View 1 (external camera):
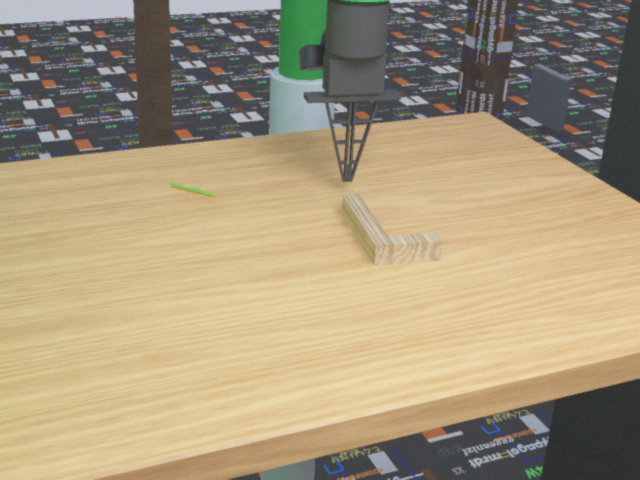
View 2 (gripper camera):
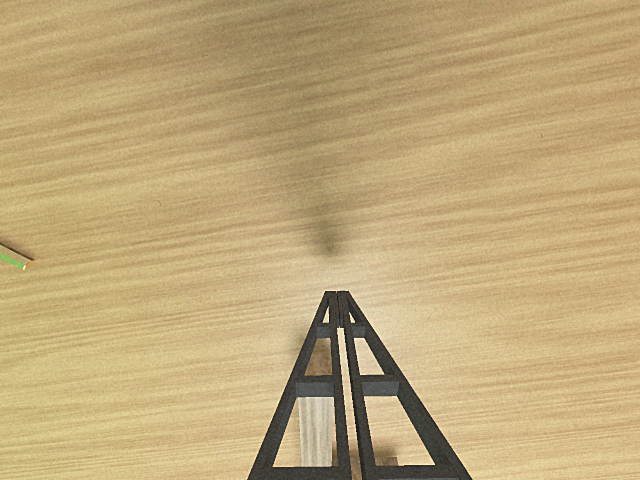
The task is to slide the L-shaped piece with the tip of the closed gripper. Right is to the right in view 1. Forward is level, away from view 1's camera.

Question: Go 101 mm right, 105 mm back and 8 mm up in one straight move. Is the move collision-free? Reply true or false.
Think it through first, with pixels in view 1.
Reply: Path of the gripper's tip: [347, 181] to [458, 221]
Height above the table: 14 mm to 22 mm
Nothing is in the way.
Answer: true
